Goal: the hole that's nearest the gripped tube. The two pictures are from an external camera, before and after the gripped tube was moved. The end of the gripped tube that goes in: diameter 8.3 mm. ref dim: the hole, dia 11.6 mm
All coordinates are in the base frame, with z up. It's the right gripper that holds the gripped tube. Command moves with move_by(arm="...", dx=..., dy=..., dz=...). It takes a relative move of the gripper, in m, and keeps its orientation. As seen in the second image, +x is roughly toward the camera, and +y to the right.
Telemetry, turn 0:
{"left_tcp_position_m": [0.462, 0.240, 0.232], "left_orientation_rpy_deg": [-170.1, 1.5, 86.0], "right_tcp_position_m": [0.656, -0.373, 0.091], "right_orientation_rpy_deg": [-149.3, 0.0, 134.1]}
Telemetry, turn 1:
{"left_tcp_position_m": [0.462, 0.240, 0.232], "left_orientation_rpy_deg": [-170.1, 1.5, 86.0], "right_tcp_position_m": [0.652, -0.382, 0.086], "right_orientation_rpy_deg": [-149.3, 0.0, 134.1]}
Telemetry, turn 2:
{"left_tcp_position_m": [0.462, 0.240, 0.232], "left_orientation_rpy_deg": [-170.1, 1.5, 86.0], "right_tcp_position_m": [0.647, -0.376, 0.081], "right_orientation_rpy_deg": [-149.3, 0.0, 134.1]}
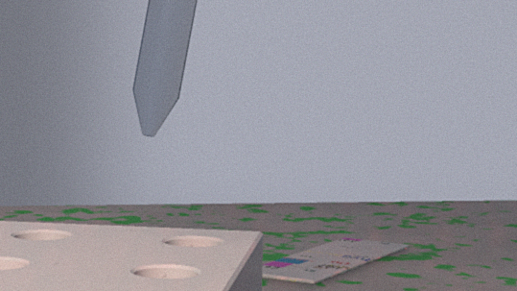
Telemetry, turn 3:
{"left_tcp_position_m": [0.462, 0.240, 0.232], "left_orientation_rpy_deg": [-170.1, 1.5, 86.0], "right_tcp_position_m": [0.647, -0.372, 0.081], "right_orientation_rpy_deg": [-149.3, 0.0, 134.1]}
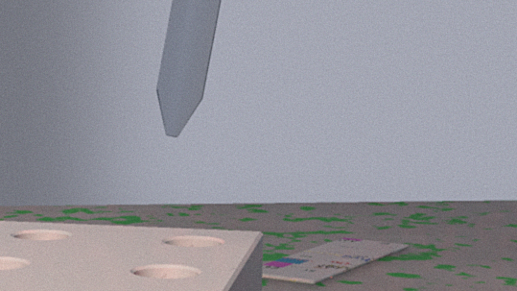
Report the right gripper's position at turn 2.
[0.647, -0.376, 0.081]

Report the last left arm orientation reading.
[-170.1, 1.5, 86.0]
